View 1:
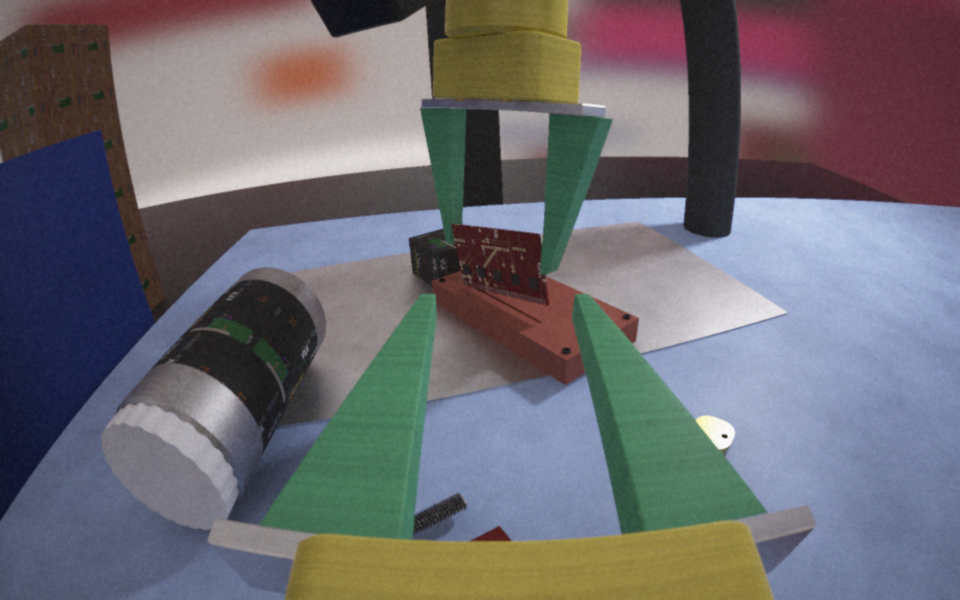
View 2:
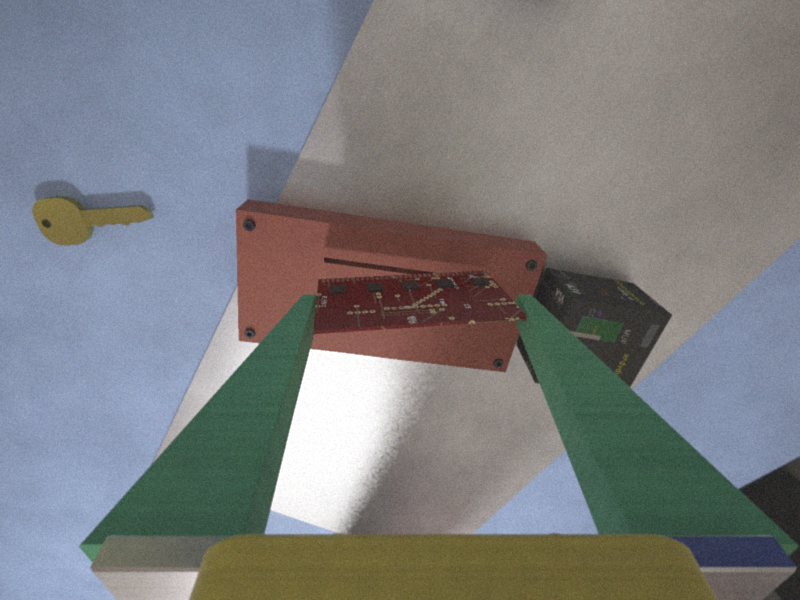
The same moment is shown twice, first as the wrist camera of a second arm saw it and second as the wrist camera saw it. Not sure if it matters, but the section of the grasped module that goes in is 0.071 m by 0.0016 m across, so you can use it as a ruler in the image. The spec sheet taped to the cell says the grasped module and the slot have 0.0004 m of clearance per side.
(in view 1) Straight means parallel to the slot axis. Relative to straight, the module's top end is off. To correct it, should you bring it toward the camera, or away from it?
toward
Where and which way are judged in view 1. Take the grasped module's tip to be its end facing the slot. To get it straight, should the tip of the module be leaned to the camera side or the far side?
Lean it 2° to the far side.
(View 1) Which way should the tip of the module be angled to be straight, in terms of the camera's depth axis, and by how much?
Away from the camera, 2°
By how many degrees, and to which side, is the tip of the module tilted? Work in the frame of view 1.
7° to the right
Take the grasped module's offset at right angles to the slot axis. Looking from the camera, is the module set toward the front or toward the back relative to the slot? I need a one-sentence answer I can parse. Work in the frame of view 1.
It is set toward the front.
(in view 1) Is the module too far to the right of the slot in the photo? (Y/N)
Y
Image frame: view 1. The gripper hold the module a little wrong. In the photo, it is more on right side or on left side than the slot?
Right side
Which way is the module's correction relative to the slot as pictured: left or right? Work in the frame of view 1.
Left
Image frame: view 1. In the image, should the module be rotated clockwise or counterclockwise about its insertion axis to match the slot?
clockwise
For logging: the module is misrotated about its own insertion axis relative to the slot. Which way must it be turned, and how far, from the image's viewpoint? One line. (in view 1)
clockwise 9 degrees
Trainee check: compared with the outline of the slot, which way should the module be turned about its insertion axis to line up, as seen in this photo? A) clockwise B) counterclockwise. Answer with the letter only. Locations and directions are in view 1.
A
